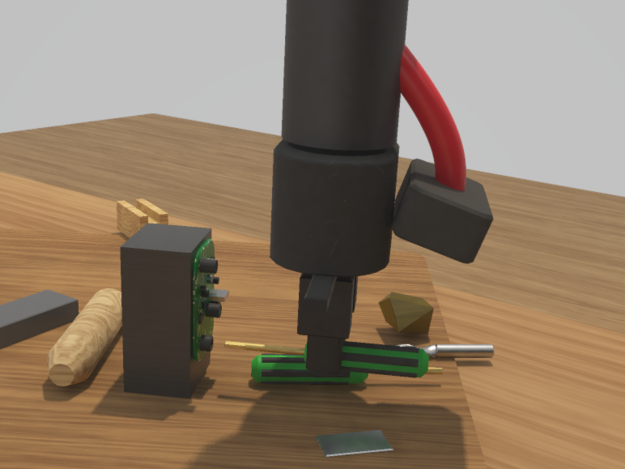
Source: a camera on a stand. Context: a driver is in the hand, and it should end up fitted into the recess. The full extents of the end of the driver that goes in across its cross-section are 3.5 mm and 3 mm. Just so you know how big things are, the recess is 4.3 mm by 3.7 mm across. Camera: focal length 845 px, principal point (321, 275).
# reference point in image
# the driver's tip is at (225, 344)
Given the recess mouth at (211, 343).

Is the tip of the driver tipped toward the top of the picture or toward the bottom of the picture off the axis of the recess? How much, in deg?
0°
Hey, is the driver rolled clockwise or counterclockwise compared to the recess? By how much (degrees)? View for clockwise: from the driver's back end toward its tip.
Can't tell exactly from this view: somewhere between 11° clockwise and 53° counterclockwise. A closer look or another angle would help.
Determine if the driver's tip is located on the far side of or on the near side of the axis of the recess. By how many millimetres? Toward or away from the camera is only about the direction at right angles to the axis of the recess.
Unclear from this view: somewhere between 7 mm to the near side and 4 mm to the far side. A closer look or another angle would help.
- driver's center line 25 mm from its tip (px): (275, 349)
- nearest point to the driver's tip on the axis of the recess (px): (225, 345)
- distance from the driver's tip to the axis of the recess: 0 mm
